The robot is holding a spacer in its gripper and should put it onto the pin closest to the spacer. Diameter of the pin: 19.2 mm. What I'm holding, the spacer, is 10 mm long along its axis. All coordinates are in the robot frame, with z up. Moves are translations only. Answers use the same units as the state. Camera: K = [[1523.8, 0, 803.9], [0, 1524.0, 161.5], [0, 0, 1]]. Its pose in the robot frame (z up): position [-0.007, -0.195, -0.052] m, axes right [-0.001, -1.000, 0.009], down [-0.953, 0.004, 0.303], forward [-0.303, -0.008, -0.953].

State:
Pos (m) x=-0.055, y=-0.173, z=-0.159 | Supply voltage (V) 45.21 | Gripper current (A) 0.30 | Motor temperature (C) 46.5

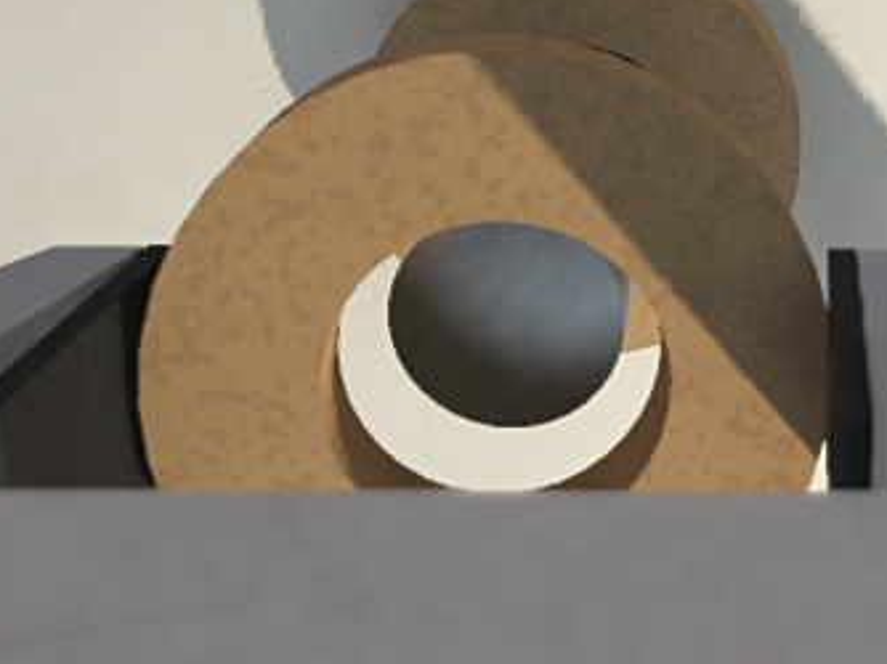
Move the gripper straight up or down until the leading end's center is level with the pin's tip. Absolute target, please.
x=-0.055, y=-0.173, z=-0.165
